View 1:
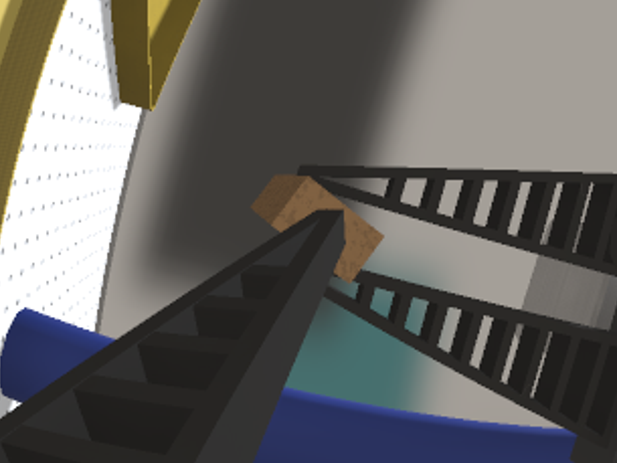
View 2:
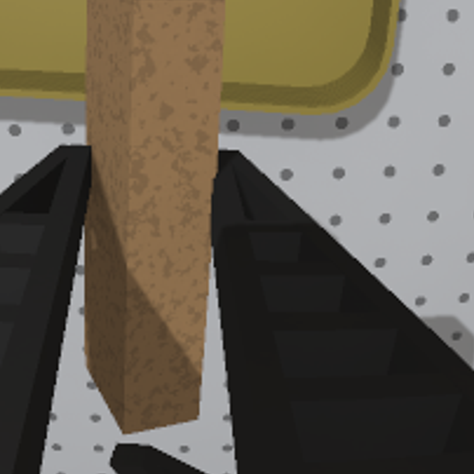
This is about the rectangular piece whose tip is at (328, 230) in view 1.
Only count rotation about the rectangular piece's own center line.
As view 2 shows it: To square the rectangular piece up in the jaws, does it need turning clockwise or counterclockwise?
Clockwise

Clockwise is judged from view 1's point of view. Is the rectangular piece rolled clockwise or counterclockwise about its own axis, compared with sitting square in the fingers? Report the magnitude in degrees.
Clockwise, 21°

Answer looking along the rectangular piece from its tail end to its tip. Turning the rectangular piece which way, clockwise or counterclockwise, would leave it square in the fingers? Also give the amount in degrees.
Clockwise, 21°
